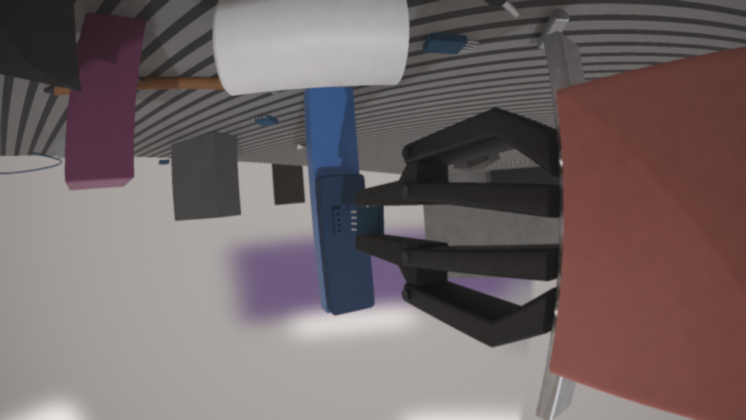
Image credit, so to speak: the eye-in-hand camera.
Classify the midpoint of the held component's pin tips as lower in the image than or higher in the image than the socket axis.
Higher
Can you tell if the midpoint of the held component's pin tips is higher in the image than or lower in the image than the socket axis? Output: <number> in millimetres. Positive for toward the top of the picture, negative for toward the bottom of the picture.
1.7
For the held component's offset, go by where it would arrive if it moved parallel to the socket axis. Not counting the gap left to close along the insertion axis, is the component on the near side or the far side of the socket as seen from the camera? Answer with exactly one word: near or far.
far
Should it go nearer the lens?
Yes
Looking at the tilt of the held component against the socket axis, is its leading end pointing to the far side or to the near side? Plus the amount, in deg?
12° to the near side
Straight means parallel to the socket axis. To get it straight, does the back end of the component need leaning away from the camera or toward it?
Toward the camera
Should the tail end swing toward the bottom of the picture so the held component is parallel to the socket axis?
Yes
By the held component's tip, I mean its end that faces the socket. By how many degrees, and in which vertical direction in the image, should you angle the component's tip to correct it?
4° up
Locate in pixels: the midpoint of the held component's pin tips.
(352, 220)
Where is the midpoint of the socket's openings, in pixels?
(338, 222)
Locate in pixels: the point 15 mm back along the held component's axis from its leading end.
(367, 220)
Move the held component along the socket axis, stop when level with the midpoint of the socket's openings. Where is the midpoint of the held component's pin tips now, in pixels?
(345, 220)
